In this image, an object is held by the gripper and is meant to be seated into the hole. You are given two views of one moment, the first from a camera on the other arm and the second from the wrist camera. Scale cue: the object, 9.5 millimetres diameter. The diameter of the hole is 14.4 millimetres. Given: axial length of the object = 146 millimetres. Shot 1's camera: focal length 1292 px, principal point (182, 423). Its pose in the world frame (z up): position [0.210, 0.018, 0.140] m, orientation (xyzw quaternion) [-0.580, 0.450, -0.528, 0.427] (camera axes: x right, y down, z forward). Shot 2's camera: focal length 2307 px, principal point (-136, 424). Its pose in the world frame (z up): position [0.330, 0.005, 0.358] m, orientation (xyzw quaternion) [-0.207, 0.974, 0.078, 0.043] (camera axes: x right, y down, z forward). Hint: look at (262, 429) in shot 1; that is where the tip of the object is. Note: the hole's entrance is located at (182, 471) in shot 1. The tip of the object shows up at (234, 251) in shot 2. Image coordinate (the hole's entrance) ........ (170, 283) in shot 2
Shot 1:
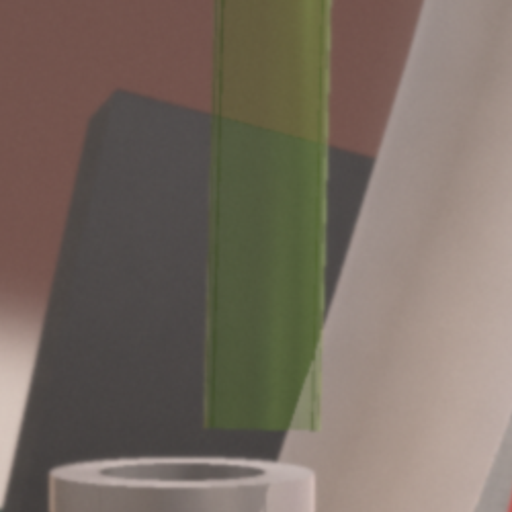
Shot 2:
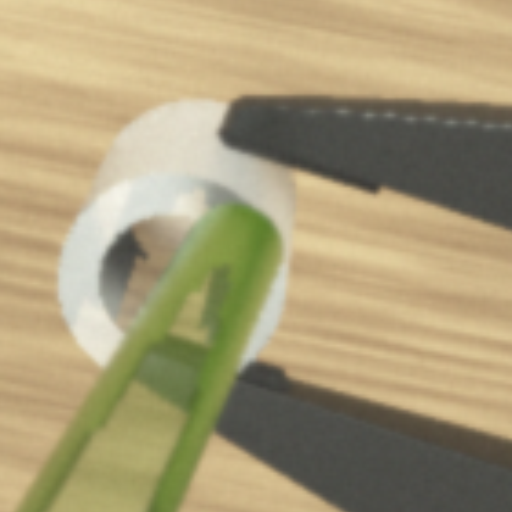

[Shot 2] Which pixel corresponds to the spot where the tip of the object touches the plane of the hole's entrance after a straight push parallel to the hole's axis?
(236, 240)
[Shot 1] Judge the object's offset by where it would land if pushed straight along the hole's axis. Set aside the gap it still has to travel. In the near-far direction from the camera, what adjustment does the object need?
Move it farther from the camera.
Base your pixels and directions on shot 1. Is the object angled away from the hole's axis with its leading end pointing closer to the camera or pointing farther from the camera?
closer
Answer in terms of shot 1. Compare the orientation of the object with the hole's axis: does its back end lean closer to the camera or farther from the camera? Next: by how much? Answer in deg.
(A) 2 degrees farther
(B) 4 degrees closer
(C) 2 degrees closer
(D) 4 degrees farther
D
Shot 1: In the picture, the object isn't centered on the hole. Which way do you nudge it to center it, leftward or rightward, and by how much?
Leftward, 6.7 mm
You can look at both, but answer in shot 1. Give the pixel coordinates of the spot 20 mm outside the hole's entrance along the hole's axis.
(182, 235)
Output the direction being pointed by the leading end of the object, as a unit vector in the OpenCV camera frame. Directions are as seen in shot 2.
[0.26, -0.29, 0.92]
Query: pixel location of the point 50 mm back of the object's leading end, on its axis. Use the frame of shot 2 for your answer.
(160, 394)
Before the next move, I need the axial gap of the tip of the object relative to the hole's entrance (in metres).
0.0039 m
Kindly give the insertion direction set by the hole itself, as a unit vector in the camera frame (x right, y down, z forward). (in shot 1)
[0.00, 1.00, 0.07]
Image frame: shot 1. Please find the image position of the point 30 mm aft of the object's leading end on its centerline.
(270, 63)
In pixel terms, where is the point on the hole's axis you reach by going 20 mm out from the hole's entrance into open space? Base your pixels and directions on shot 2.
(152, 345)
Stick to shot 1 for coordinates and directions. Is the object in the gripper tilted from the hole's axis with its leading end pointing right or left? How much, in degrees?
left, 1 degree
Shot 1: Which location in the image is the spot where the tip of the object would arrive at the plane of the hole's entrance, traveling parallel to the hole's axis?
(261, 477)
